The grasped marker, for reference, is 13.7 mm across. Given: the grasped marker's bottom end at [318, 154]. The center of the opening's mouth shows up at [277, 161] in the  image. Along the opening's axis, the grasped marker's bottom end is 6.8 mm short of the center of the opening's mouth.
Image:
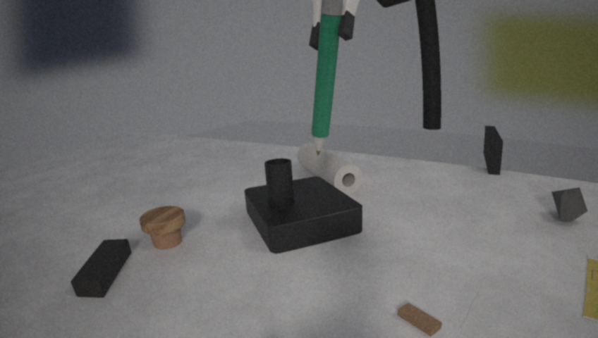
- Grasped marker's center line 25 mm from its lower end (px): [320, 126]
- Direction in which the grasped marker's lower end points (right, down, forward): [-0.05, 0.82, 0.57]

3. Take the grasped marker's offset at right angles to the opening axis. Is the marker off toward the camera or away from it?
toward
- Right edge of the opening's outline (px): [289, 161]

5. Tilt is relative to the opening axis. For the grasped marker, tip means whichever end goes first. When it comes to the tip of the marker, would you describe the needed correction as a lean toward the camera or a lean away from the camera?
Toward
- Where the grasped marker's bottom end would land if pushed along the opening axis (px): [318, 163]

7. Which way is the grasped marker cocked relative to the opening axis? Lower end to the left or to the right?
Left

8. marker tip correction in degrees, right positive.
6
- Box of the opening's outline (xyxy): [266, 158, 289, 165]
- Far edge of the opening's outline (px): [278, 158]
